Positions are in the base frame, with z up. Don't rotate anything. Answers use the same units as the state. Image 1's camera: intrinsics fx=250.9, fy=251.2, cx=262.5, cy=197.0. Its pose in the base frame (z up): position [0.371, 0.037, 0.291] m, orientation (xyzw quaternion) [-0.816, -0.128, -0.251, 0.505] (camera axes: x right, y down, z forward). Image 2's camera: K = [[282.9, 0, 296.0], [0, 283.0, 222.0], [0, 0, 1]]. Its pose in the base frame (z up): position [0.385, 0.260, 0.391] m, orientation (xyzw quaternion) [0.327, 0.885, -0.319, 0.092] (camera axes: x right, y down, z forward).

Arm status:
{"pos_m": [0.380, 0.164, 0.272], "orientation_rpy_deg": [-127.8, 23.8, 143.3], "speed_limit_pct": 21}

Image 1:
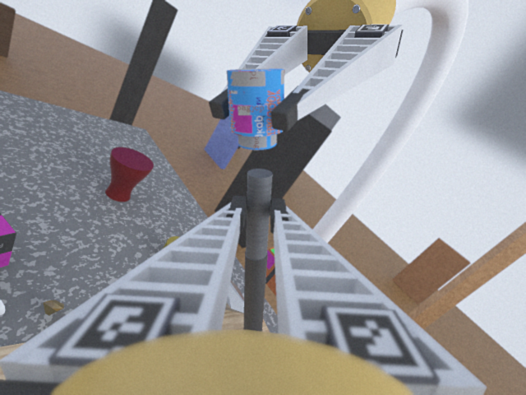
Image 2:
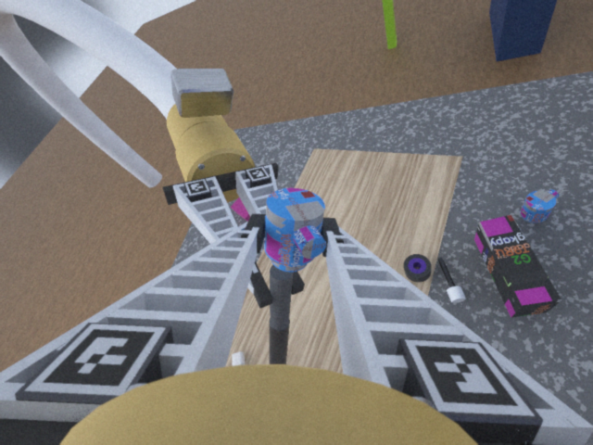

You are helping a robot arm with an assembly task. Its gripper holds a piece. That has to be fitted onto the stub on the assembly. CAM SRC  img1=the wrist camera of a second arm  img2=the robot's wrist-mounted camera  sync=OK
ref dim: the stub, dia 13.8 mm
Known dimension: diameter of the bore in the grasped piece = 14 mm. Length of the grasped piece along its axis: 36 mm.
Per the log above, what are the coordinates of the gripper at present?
[0.380, 0.164, 0.272]
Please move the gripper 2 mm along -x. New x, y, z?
[0.378, 0.164, 0.272]
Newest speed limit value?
21%
